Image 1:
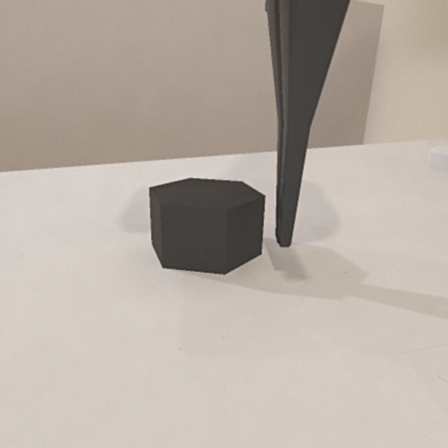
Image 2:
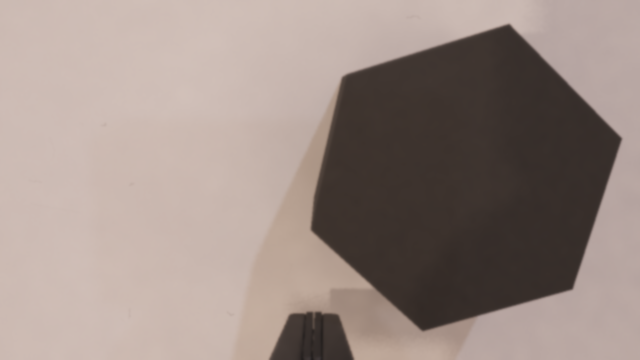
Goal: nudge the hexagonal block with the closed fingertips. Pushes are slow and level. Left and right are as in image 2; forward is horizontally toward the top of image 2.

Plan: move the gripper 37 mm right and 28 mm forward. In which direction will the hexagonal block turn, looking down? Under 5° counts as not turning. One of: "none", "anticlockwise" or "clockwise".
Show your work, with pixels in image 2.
The push goes from (314, 322) to (485, 200).
In image 2, it goes mostly right.
The center of mass is at (445, 171).
The push's line passes below the center of mass.
Pushing right, below the center of mass, turns it counterclockwise.
Answer: anticlockwise

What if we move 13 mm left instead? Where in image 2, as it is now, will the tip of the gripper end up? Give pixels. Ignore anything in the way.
(254, 321)

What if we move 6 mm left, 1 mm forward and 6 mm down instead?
(288, 308)
